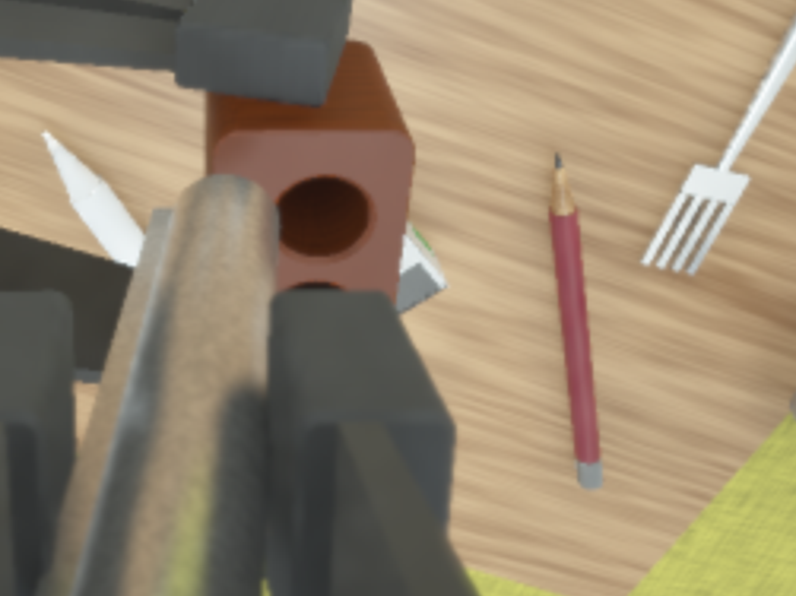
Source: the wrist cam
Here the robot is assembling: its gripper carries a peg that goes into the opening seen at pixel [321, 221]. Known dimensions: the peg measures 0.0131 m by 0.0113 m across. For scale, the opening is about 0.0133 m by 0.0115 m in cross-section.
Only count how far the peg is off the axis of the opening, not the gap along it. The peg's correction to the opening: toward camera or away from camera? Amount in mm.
Away from camera, 10.3 mm.
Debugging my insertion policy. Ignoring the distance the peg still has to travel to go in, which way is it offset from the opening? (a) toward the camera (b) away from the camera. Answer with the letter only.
a
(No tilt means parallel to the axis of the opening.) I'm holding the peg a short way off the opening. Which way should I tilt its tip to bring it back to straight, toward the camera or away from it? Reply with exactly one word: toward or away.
toward
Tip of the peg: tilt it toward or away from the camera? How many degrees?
Toward, 8°
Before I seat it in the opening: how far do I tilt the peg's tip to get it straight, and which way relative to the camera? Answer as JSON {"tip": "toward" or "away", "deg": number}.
{"tip": "toward", "deg": 8}
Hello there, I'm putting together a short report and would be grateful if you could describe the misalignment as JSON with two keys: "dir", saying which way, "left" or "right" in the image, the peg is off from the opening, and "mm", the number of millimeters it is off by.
{"dir": "left", "mm": 10.4}
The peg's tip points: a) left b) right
b
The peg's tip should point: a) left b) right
a
